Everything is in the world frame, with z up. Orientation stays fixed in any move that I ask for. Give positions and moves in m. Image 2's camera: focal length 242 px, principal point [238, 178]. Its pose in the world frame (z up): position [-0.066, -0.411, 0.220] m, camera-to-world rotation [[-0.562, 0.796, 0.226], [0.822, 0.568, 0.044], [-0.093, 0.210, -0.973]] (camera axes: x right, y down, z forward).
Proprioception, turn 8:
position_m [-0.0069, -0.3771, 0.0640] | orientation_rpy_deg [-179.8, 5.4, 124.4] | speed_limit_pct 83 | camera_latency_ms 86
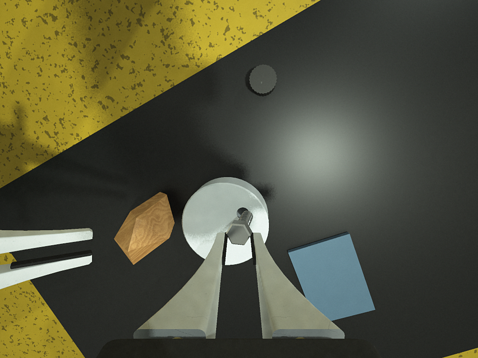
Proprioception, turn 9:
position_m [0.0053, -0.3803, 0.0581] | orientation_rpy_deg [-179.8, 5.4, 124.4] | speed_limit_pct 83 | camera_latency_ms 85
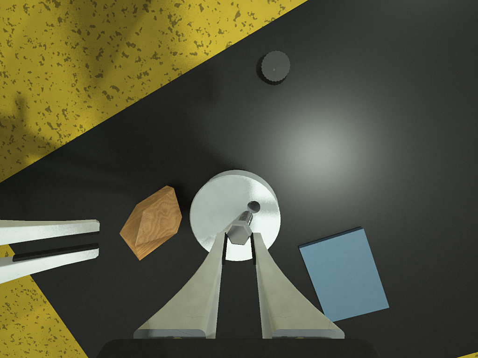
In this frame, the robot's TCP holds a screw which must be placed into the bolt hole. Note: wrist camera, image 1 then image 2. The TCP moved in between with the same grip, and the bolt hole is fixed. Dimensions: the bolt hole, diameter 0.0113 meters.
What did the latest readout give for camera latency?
85 ms
